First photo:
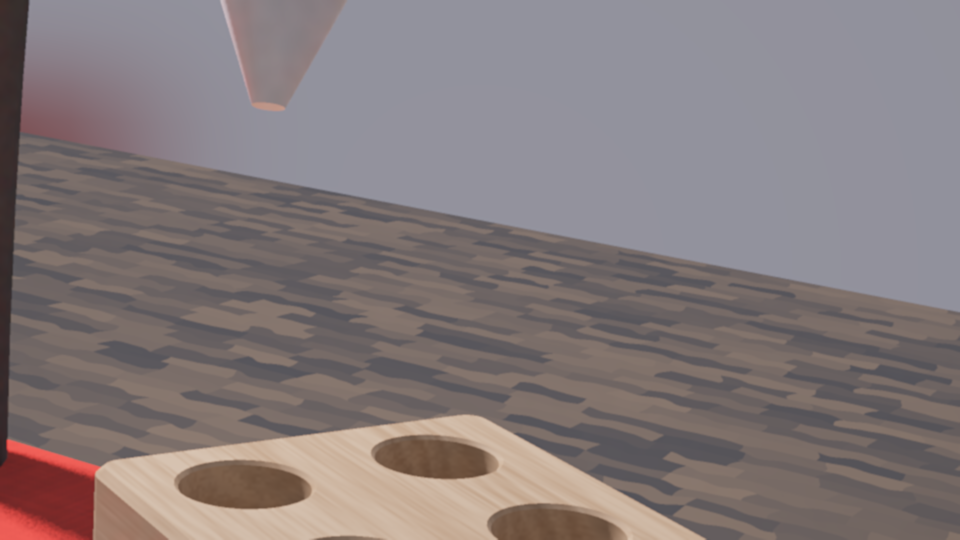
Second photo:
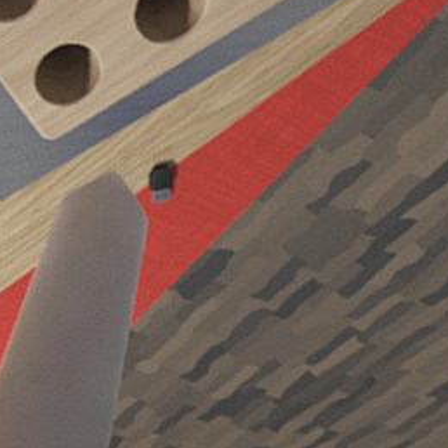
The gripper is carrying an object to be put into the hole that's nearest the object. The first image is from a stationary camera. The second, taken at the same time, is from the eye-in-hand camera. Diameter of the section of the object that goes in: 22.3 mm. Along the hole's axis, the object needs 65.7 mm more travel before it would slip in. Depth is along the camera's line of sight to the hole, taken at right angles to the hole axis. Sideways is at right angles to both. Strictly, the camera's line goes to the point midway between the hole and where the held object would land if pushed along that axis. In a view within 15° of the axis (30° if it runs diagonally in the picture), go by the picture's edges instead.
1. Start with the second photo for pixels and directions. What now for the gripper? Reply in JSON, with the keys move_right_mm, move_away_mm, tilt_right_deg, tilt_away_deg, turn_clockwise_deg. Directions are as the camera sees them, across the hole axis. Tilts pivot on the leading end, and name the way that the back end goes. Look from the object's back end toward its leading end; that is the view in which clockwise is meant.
{"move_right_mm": 0.0, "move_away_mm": 0.9, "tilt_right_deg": 19, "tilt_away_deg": 11, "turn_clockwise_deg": 0}
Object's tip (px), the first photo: [268, 106]
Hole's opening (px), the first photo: [245, 483]
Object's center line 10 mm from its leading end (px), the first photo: [275, 47]
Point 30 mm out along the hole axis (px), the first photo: [253, 316]
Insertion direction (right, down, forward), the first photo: [-0.07, 0.97, 0.23]
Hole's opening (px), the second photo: [68, 75]
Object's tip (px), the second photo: [112, 179]
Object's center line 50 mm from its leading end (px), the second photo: [78, 304]
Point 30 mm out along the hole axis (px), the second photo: [86, 117]
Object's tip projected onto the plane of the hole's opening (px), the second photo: [67, 73]
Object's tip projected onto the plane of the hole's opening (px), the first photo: [250, 483]

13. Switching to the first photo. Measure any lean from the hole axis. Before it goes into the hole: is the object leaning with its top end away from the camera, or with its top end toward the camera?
away

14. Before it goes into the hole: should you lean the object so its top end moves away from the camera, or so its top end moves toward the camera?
toward

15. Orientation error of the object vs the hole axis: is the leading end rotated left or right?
Left
